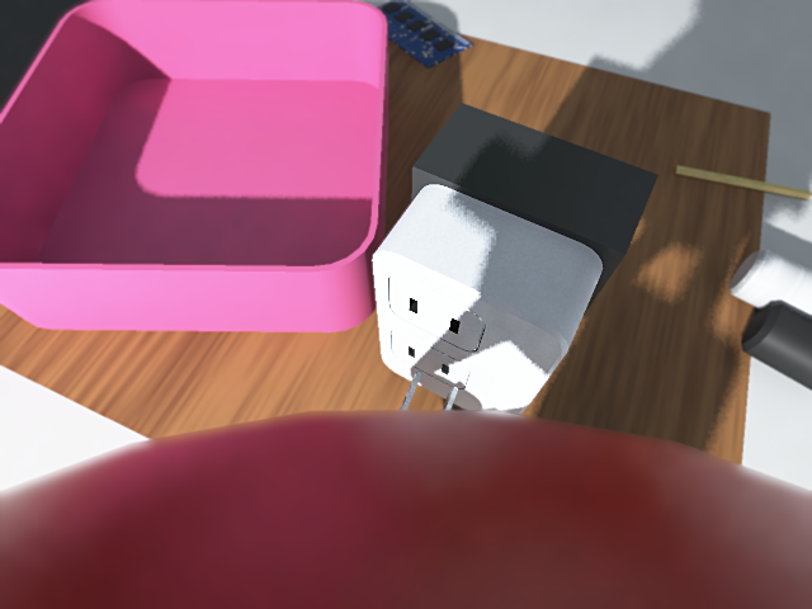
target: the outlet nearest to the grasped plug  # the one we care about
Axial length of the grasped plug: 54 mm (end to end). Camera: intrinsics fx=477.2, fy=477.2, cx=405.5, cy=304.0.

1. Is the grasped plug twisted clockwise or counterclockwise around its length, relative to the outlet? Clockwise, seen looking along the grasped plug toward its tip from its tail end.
clockwise
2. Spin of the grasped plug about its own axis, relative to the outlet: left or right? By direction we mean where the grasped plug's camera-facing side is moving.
right
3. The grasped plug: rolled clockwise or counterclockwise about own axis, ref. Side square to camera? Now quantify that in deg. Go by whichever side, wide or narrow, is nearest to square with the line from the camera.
clockwise, 7°
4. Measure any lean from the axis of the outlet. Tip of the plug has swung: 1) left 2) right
1
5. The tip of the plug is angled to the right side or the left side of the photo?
It is angled to the left side.
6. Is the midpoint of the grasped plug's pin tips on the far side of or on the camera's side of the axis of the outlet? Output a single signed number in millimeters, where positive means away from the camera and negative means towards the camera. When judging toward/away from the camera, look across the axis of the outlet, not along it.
1
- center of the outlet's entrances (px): [428, 360]
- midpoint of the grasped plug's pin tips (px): [436, 381]
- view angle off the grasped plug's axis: 72°
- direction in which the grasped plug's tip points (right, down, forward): [0.38, -0.82, 0.42]
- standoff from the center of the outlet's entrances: 4 mm
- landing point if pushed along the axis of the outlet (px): [442, 370]
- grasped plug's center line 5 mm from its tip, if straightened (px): [429, 394]
